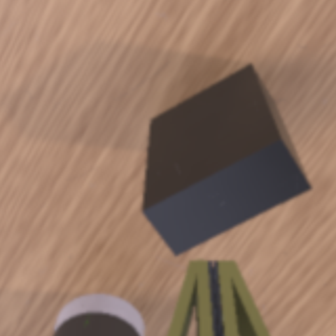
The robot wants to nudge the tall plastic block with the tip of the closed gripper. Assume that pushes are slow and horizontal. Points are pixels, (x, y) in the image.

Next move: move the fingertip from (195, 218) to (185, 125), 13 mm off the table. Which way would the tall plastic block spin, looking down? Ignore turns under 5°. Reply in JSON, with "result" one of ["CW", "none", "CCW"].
{"result": "CW"}
